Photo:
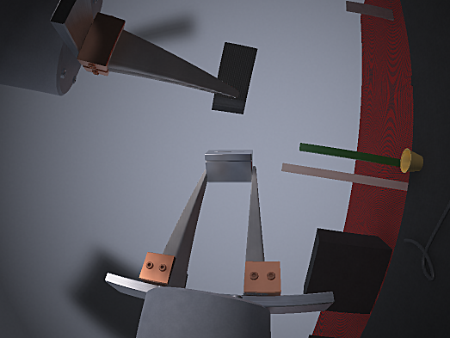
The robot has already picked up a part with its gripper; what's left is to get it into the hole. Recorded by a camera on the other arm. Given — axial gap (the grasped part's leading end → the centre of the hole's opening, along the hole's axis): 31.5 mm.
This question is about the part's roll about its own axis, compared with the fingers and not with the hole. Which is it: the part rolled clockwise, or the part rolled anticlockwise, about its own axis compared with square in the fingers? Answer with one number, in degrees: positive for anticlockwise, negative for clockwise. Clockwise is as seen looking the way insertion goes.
-25
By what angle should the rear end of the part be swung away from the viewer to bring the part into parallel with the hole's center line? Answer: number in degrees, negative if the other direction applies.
7
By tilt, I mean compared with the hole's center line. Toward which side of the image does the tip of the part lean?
Left
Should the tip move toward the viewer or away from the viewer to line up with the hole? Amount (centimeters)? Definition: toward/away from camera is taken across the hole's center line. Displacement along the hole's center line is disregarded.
Unclear from this view: probably between 0.3 cm toward and 1.1 cm away. I'd look again from closer, or from another side.
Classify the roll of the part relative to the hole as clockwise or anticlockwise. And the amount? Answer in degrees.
anticlockwise, 15°
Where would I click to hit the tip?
(227, 111)
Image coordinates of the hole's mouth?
(229, 151)
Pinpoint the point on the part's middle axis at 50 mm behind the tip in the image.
(241, 45)
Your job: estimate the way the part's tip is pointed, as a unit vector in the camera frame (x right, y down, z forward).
[-0.22, 0.90, 0.39]
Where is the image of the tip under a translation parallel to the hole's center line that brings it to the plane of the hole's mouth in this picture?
(229, 153)
